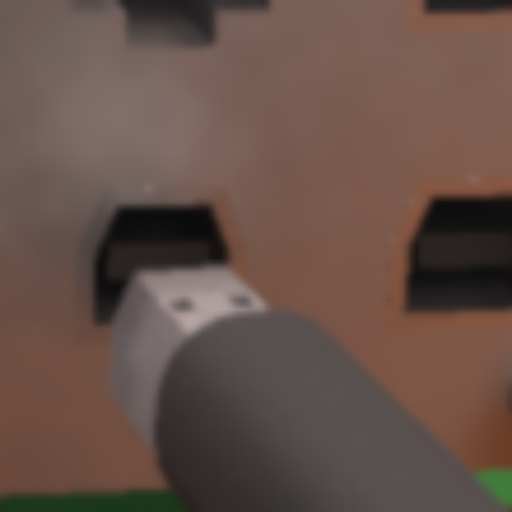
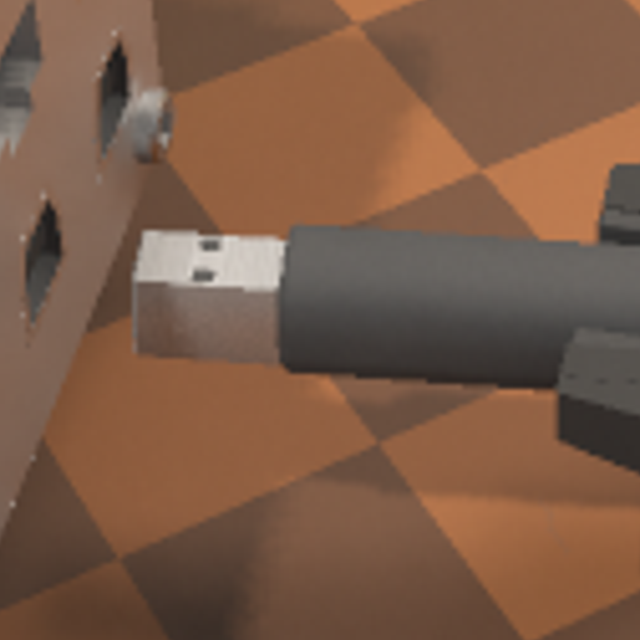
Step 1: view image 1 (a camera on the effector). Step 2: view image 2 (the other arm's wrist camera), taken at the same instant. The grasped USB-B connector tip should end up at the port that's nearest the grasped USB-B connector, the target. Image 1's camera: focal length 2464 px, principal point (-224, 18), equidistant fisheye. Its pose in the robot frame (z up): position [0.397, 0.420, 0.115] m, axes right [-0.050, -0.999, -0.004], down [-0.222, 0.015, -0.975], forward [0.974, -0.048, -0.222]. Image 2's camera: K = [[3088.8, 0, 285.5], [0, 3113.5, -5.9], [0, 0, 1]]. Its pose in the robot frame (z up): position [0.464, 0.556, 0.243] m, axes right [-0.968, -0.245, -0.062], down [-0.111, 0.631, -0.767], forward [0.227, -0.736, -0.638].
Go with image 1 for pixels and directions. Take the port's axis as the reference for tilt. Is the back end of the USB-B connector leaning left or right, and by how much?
Right, 7°
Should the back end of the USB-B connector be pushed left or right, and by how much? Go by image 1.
Left, 7°
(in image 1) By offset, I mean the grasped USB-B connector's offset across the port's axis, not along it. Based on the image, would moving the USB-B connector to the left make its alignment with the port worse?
Yes
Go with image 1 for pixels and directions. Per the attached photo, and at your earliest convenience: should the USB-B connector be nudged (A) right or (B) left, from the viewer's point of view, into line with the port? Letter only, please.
A
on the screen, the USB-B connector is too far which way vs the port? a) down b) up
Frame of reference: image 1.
a
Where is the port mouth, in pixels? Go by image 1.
(161, 264)
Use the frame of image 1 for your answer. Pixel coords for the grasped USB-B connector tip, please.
(176, 328)
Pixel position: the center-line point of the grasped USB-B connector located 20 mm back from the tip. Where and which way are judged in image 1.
(298, 466)
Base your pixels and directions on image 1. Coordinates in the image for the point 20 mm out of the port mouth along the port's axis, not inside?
(235, 382)
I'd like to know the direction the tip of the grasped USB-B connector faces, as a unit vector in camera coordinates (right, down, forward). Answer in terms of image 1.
[-0.16, -0.24, 0.96]
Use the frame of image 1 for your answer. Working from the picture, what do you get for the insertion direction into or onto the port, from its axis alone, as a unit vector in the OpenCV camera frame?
[-0.05, -0.22, 0.97]
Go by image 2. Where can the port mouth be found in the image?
(42, 258)
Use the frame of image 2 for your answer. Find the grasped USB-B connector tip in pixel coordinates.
(139, 287)
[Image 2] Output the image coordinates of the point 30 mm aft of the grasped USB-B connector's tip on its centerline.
(511, 312)
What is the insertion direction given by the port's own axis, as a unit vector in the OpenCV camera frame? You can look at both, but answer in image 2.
[-0.97, -0.11, 0.23]
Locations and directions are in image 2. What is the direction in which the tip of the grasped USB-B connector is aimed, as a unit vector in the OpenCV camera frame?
[-0.99, -0.05, 0.13]
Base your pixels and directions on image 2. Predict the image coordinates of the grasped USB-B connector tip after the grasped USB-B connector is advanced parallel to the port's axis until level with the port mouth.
(40, 273)
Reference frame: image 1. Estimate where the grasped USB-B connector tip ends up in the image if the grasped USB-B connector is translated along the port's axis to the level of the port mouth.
(148, 281)
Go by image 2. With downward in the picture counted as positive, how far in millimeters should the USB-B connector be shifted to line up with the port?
-1 mm
